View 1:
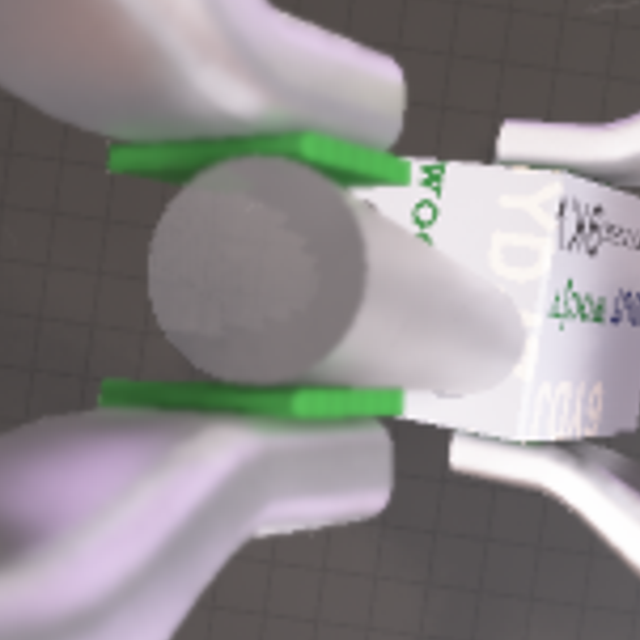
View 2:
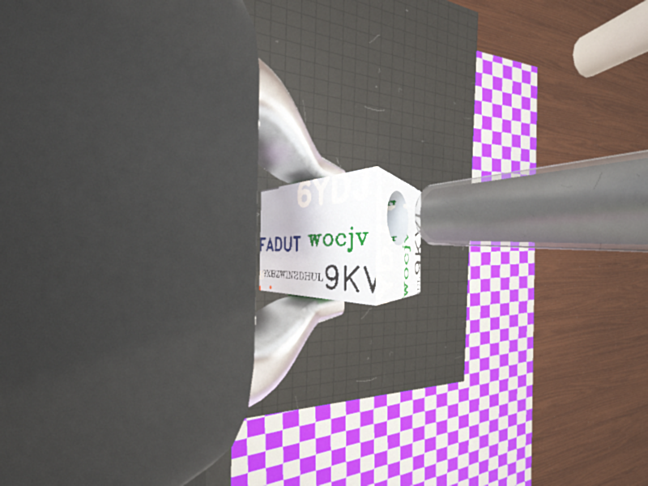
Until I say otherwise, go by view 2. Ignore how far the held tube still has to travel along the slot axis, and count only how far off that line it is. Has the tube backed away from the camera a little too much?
No
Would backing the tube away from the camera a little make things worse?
No
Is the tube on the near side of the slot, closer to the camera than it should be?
Yes
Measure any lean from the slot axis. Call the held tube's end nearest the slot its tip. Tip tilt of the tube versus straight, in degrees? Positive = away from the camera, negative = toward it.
+16.8°
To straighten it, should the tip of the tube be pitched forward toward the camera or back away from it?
The tip should be pitched forward toward the camera.
